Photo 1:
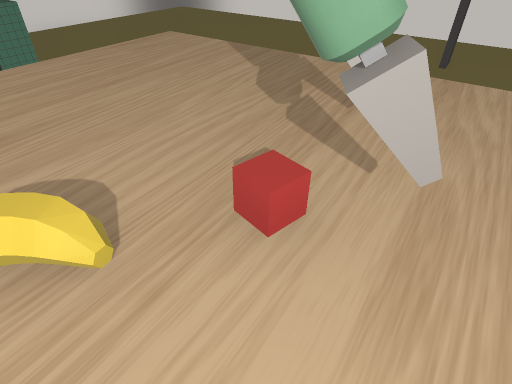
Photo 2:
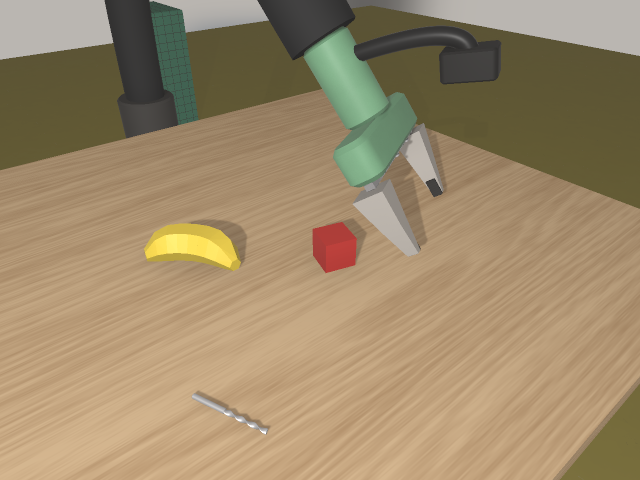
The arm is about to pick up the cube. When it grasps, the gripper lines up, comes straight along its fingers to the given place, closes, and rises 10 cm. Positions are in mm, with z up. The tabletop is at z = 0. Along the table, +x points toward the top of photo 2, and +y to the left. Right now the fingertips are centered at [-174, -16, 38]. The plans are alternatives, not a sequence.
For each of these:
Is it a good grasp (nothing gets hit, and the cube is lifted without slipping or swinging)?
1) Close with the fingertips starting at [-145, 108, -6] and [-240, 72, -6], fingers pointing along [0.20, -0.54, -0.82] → No
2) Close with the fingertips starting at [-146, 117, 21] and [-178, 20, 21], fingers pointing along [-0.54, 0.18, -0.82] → No
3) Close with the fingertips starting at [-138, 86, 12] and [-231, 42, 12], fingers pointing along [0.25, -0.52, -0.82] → Yes
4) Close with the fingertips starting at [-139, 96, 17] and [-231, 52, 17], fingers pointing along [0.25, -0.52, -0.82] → Yes
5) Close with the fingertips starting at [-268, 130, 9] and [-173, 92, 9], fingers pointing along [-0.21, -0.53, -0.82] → No
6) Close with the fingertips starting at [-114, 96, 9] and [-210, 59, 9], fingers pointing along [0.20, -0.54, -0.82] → Yes
